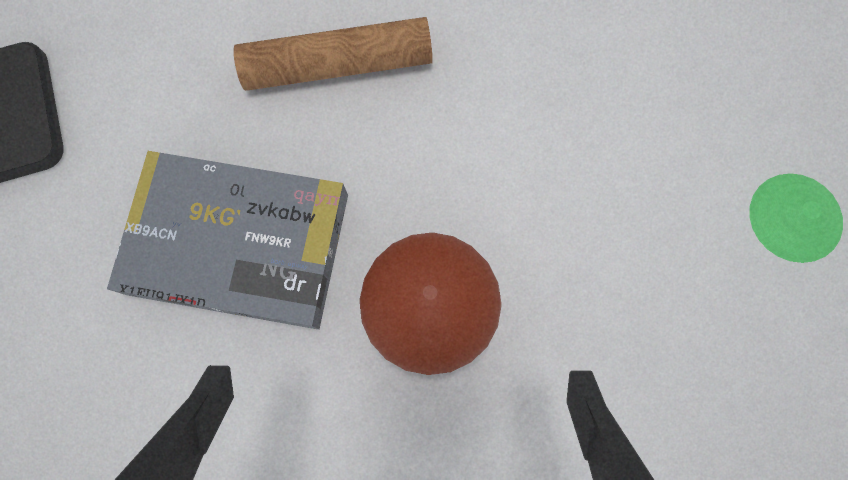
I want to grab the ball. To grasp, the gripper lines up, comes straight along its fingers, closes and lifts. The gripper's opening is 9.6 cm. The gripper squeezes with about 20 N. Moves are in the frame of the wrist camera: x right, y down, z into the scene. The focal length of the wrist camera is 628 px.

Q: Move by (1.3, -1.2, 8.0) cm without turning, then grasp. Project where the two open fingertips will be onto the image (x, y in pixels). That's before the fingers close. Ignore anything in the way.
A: (321, 308) and (553, 311)

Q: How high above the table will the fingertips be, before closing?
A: 3.8 cm

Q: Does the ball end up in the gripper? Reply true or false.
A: true

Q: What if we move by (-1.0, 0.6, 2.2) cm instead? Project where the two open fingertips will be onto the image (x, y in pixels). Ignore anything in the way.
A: (222, 385) and (521, 389)

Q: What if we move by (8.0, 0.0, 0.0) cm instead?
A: (510, 381) and (847, 386)

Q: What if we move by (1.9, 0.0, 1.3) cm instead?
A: (307, 372) and (620, 376)

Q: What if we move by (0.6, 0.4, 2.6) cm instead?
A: (273, 375) and (566, 379)

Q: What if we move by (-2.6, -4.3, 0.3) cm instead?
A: (146, 232) and (475, 236)

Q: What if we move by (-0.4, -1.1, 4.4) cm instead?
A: (258, 324) and (526, 327)
